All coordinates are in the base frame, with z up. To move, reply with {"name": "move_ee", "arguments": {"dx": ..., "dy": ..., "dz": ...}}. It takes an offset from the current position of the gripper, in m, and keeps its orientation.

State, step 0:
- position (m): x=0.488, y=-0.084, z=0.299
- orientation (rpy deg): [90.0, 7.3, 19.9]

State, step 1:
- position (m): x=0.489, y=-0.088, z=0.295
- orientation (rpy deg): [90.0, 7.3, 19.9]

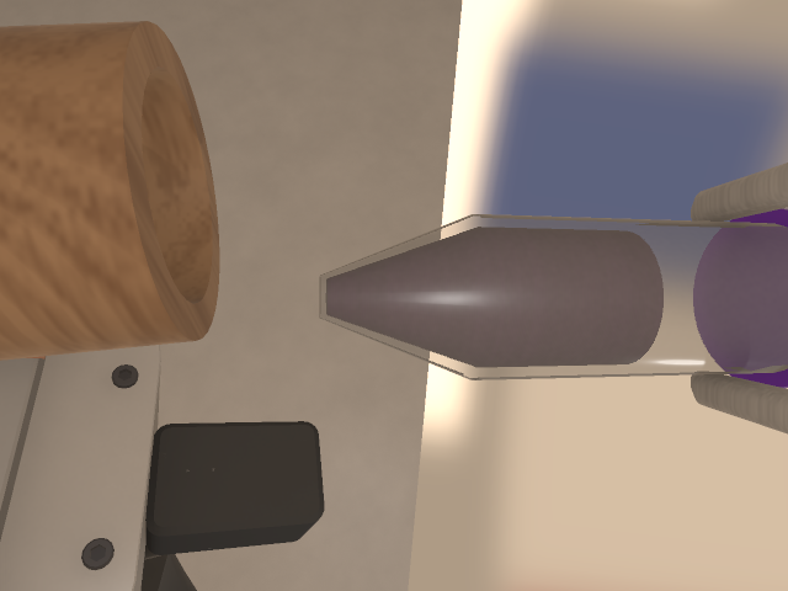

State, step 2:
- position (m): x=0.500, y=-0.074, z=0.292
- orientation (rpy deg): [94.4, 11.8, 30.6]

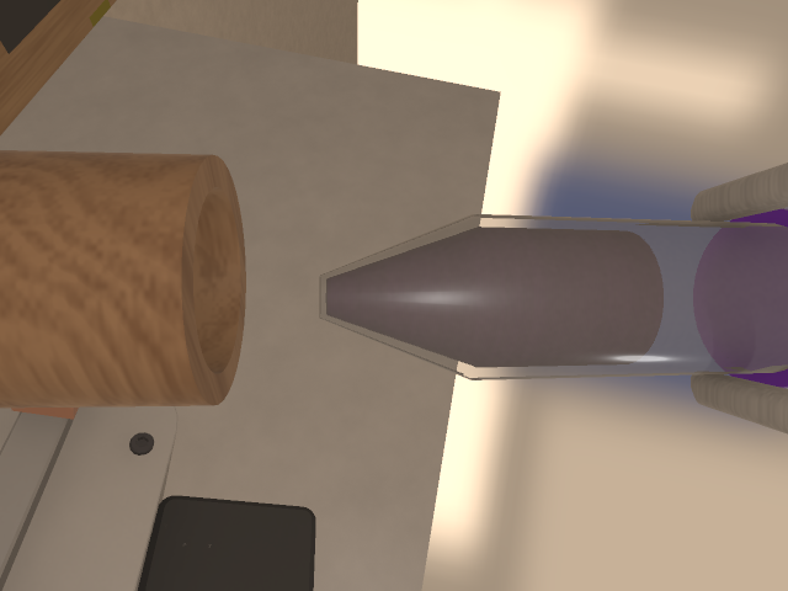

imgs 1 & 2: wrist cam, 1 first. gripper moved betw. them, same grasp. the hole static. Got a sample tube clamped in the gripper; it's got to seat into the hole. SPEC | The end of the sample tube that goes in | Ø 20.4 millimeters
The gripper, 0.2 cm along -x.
{"name": "move_ee", "arguments": {"dx": -0.002, "dy": 0.000, "dz": 0.000}}
